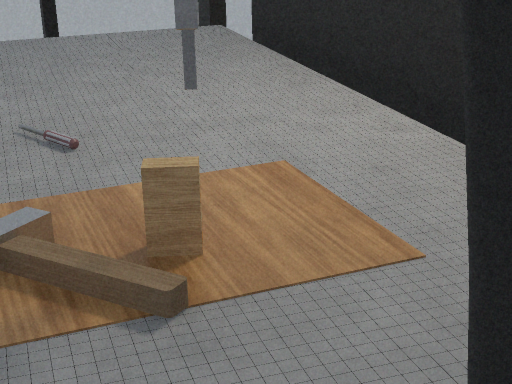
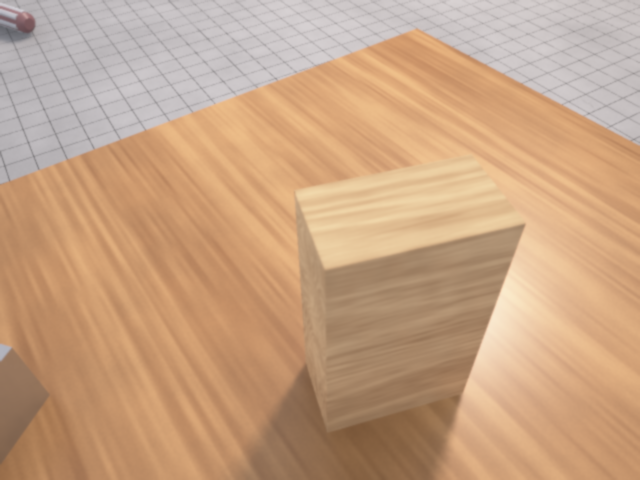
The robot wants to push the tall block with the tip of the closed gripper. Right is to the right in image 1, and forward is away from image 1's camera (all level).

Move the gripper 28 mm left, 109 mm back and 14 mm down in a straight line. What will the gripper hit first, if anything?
Nothing
